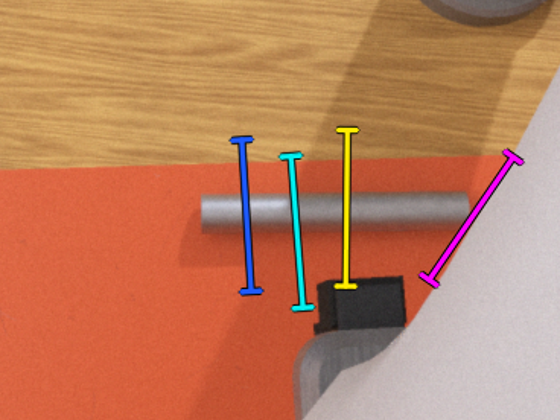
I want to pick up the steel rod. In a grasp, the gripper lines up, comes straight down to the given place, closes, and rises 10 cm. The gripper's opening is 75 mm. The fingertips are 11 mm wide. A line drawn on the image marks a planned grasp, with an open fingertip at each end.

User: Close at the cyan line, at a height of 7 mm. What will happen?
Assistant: It's held firmly, and lifts cleanly.
